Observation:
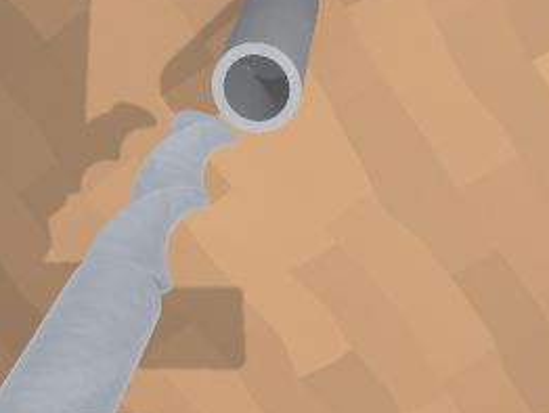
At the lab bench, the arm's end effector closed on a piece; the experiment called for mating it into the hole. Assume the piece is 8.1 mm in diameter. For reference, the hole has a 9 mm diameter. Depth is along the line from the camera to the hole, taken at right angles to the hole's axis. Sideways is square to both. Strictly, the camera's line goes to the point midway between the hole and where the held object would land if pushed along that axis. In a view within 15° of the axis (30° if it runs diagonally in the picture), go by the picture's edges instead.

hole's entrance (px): [256, 88]
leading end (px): [206, 128]
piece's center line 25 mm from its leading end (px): [164, 207]
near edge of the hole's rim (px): [268, 57]
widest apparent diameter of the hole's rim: 68 px
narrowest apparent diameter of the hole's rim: 64 px
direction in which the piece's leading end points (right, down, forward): [0.06, -0.55, 0.84]
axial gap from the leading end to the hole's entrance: 20.2 mm
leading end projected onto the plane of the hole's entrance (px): [225, 80]

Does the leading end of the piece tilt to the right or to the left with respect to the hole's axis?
right

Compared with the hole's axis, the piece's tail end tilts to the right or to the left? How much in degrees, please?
left, 2°

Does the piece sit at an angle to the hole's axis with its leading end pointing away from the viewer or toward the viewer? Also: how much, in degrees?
toward, 1°

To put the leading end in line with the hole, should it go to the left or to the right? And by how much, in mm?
right, 4.2 mm

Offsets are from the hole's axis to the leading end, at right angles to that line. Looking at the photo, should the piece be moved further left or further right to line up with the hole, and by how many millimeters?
Further right, 4.2 mm
